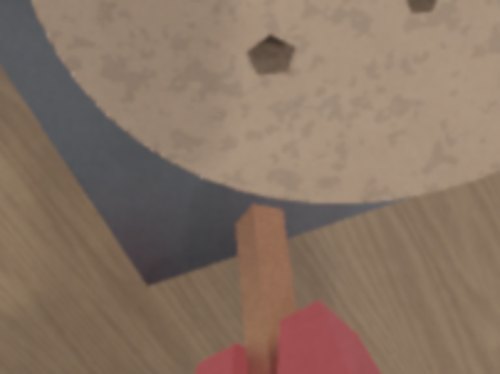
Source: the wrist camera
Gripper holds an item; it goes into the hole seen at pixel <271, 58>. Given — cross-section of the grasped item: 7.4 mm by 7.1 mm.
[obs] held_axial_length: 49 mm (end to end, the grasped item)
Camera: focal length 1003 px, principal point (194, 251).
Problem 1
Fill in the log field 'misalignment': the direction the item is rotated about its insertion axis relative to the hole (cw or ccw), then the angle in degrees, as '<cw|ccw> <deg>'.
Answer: ccw 16
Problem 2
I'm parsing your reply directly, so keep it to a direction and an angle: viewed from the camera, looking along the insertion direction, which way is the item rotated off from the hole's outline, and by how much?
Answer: counterclockwise 16°
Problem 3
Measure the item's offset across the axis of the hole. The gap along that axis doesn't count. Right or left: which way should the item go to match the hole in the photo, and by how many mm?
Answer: Right, 5.3 mm
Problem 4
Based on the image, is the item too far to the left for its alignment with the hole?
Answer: Yes
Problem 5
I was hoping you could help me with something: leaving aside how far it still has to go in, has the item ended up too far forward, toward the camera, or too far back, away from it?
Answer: back
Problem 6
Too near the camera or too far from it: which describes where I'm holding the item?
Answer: Too far from it.
